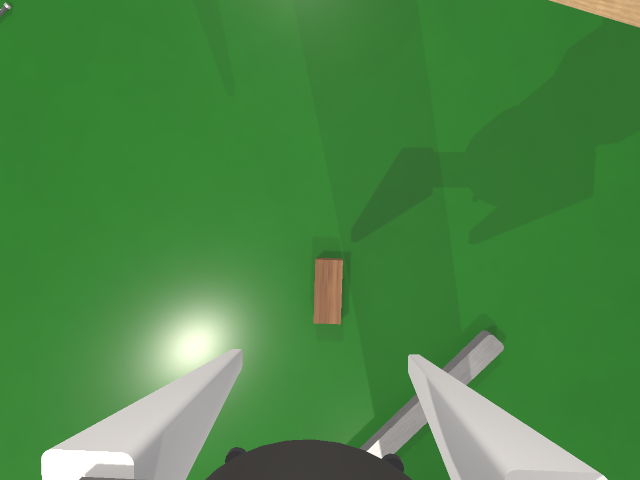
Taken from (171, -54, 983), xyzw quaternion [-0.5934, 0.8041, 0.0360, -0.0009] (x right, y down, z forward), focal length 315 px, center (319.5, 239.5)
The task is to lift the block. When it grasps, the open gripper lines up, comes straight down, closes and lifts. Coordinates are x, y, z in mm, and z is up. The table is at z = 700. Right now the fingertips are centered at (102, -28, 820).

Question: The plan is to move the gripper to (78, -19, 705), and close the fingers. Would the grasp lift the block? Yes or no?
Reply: No
